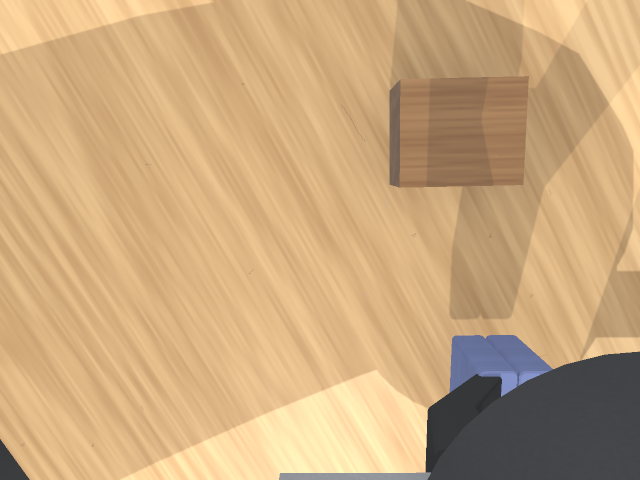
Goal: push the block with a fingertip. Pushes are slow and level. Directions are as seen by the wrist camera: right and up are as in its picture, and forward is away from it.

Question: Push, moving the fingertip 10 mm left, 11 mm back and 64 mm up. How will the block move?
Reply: It slides along with almost no turn.
